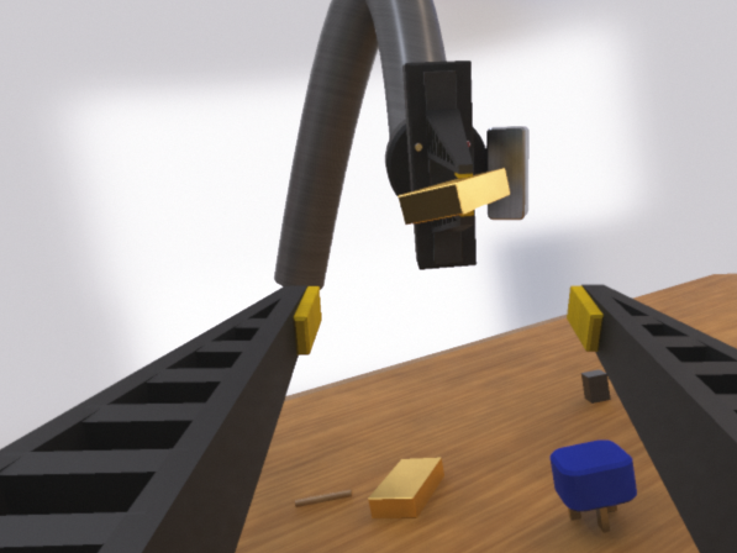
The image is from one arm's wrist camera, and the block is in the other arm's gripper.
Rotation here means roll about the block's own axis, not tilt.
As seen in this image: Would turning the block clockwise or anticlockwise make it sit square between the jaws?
clockwise

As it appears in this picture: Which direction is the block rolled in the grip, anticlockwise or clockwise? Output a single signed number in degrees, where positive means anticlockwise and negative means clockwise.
13

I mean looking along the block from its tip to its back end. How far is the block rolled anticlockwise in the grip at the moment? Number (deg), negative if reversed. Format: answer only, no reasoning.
13
